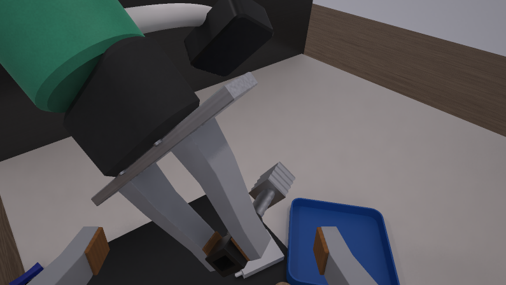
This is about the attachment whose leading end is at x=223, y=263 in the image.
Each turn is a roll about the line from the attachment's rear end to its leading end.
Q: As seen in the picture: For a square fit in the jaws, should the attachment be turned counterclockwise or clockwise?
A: Clockwise
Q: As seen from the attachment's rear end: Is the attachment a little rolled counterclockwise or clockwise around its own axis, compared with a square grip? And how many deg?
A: 9° clockwise
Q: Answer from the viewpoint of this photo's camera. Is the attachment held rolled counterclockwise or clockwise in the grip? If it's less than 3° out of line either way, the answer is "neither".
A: Counterclockwise
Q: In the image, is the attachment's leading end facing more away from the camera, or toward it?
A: Toward
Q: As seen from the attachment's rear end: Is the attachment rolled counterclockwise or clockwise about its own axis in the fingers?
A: Clockwise
